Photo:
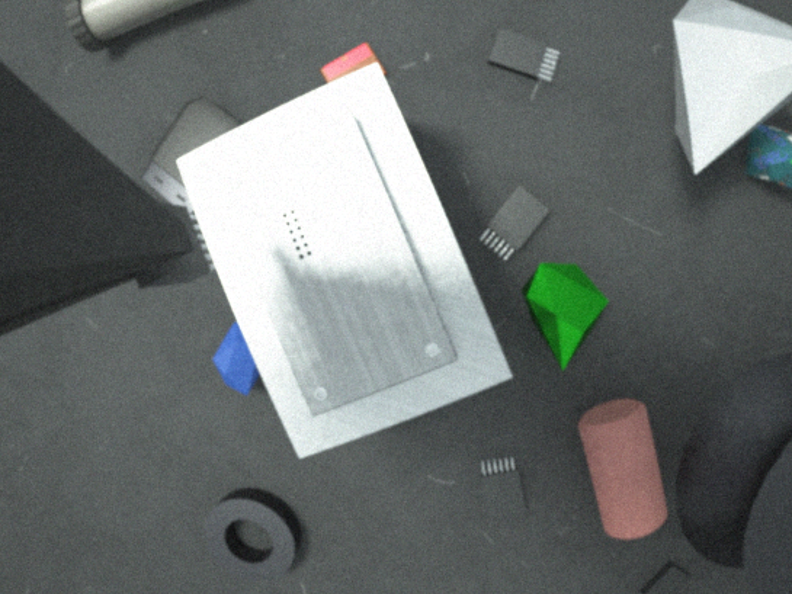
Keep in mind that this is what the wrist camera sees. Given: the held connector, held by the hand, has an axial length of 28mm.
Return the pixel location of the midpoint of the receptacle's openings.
[296, 234]
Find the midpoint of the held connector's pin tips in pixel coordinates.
[200, 244]
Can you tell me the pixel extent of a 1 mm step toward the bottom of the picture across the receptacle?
3.5
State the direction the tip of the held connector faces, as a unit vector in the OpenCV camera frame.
[0.12, -0.03, 0.99]
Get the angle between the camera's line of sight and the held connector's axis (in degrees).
27
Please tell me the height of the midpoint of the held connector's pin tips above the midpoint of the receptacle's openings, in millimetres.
31
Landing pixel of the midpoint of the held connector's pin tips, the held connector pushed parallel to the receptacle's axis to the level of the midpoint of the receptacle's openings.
[246, 245]
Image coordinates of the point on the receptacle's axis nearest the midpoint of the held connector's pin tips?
[260, 229]
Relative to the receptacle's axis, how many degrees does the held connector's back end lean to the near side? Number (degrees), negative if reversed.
-2
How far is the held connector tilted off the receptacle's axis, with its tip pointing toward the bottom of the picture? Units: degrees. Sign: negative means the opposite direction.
-1
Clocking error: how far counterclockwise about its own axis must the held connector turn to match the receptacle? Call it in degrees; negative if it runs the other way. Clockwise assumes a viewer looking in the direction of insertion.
-1
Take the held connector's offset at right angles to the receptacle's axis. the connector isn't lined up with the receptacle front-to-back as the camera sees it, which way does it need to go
forward, toward the camera
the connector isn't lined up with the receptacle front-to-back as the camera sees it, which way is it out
back, away from the camera
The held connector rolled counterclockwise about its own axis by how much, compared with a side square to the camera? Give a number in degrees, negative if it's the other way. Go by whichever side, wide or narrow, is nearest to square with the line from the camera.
24
